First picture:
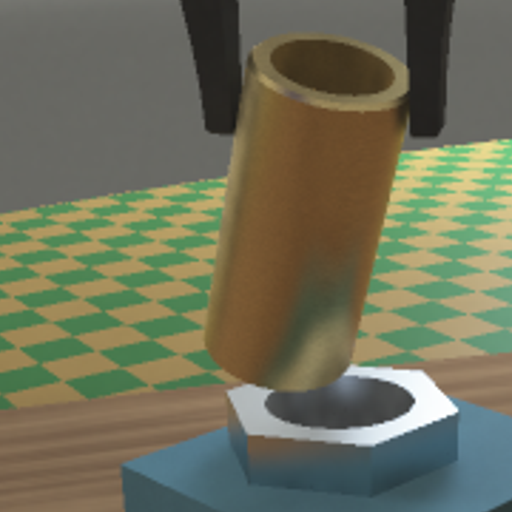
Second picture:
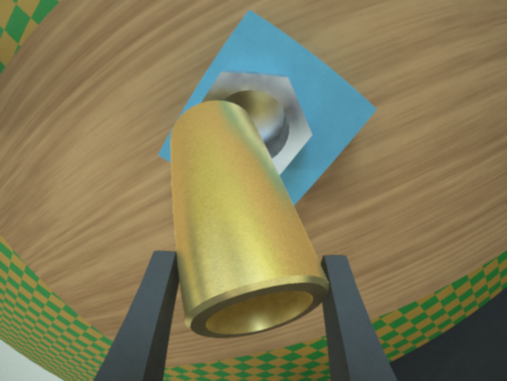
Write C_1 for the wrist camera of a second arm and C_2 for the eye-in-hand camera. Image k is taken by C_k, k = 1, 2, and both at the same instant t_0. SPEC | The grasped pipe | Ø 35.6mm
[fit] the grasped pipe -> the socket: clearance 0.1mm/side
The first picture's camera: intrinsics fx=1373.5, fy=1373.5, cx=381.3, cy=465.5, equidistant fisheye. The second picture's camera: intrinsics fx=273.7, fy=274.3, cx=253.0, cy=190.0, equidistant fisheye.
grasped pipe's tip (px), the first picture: (278, 343)
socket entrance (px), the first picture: (339, 401)
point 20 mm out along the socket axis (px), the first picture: (338, 320)
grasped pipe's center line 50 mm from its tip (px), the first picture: (313, 161)
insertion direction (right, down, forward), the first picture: [0.01, 0.92, 0.40]
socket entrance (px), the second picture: (249, 129)
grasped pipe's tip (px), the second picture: (213, 139)
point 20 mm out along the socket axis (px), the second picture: (249, 144)
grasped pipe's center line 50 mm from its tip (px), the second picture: (239, 239)
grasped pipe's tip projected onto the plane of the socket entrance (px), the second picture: (218, 129)
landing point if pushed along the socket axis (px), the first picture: (280, 398)
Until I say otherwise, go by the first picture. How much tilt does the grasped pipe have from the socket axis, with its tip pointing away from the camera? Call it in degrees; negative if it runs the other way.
19
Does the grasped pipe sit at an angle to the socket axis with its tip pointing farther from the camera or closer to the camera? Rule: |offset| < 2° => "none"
farther
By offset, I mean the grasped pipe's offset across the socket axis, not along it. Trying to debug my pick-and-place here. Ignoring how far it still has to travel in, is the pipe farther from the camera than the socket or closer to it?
Farther
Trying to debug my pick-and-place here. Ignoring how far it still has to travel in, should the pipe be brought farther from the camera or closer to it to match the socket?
Closer
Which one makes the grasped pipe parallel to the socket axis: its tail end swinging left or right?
left
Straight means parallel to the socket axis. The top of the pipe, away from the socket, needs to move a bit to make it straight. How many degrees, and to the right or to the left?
11° to the left
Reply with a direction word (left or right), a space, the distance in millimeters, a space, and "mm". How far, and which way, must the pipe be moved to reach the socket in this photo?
right 14.2 mm
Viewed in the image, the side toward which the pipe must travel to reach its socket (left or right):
Right
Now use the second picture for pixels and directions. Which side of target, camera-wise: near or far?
Far.
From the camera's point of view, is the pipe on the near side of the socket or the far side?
The far side.
